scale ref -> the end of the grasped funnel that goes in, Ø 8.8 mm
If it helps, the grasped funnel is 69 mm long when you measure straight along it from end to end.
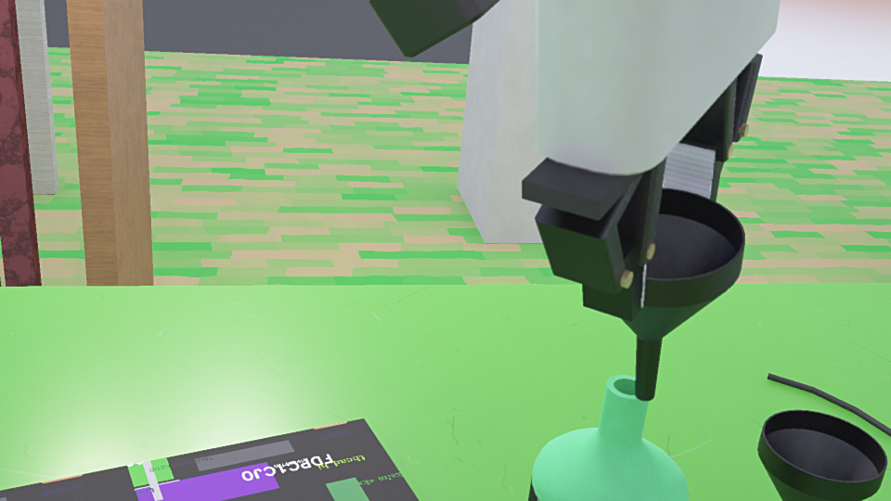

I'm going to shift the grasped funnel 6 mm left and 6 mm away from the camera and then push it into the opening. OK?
Not yet. Tilt the grasped funnel's back end 5° right and 11° away from the camera, pivoting on its lower end. Then make that move, and slide it straight in.
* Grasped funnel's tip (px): (644,394)
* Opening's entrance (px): (628,386)
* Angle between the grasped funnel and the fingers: 0°
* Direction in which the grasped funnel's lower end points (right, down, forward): [0.05, 0.82, 0.57]
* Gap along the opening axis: 2 mm
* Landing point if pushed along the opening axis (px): (643,398)
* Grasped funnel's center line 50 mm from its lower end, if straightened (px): (670,266)
